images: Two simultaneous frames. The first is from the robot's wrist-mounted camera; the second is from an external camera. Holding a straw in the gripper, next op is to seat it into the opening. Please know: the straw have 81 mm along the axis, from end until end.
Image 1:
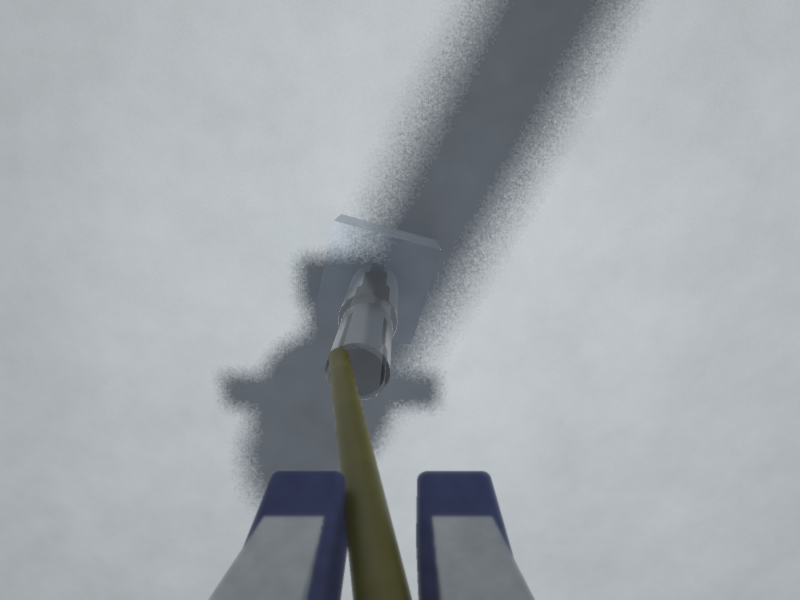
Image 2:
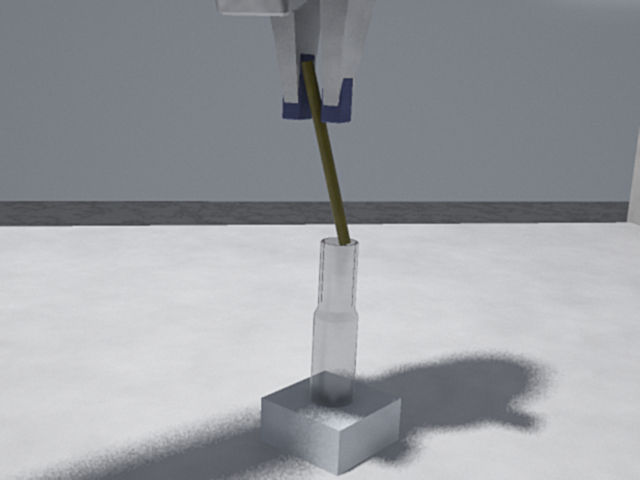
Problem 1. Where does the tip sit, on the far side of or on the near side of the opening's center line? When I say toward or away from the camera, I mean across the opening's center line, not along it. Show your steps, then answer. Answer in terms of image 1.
Image 1: tip at (338, 357), opening at (357, 372)
Image 2: tip at (345, 243), opening at (339, 241)
Let g be the gap along the axis, d the offset away from image 1's camera, and s the offset to the right in image 1
s ≈ -5.8 mm
In image 1 it looks -3.1 mm out along the axis: 0.51 g + 0.86 d + 0.05 s = -3.1
In image 2 it looks -0.7 mm out along the axis: 0.97 g + 0.18 d + 0.14 s = -0.7
Solving: g = 0.8 mm, d = -3.7 mm
Answer: Near side
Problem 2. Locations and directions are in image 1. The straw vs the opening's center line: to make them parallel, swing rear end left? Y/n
Yes
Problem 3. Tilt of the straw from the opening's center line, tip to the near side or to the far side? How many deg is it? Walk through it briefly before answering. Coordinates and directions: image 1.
Tip at (338, 357)
50 mm back along its center line: (359, 471)
If it were straight, that would be at (289, 519)
The difference has a component of 52.4 px to the near side
At about 5.39 px/mm, that's 52.4 / 5.39 = 9.7 mm
Its rear end leans asin(9.7 / 50) = 11° that way, so its tip points to the far side
Answer: Far side, 11°
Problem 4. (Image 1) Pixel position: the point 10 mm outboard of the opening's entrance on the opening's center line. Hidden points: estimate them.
(353, 393)
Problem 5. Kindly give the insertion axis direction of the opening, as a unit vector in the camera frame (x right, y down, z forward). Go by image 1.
[0.00, -0.34, 0.94]
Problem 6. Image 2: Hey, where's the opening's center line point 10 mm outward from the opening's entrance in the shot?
(340, 219)
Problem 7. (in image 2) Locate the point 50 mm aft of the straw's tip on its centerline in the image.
(322, 133)
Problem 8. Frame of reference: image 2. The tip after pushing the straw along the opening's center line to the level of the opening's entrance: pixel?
(344, 245)
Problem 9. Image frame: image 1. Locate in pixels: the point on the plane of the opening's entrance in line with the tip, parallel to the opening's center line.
(339, 355)
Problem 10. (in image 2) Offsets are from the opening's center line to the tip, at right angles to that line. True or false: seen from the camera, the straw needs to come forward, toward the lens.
False
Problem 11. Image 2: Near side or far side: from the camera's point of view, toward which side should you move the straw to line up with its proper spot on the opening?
Far side
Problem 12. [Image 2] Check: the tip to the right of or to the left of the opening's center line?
Right
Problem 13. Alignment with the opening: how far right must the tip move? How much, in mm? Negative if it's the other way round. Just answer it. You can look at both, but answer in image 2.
-2.4
